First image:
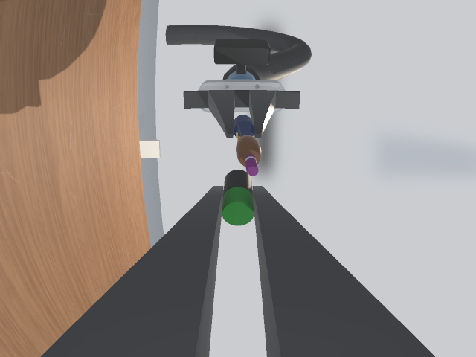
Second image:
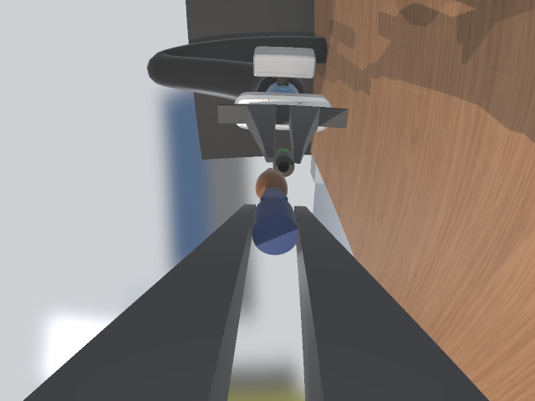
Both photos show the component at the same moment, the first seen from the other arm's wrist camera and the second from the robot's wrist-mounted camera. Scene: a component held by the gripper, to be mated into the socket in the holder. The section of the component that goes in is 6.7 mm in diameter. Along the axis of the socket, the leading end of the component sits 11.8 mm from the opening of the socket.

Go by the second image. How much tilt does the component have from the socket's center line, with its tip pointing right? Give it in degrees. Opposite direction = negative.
-3.1
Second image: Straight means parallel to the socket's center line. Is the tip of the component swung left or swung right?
It's swung left.
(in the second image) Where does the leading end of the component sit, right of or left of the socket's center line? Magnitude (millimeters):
Left, 8 mm
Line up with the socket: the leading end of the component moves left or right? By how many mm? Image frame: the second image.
Right, 8 mm
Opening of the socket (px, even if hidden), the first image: (238, 181)
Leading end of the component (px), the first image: (252, 171)
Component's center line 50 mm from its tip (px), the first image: (245, 136)
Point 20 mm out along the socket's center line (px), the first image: (238, 162)
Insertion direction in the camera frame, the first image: [0.00, 0.53, -0.85]
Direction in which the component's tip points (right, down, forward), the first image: [0.05, 0.53, -0.85]
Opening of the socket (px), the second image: (283, 166)
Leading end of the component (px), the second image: (270, 173)
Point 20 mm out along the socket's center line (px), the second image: (284, 176)
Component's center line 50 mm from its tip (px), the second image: (273, 206)
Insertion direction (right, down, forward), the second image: [0.04, -0.37, 0.93]
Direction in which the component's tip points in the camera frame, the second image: [-0.01, -0.37, 0.93]
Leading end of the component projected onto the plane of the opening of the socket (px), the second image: (270, 167)
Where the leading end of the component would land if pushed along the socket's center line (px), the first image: (253, 183)
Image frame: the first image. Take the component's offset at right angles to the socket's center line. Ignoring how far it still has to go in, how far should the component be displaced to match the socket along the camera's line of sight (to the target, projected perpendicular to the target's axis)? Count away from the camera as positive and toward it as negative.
-2 mm
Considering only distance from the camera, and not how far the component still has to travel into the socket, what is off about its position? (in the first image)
It is too far from the camera
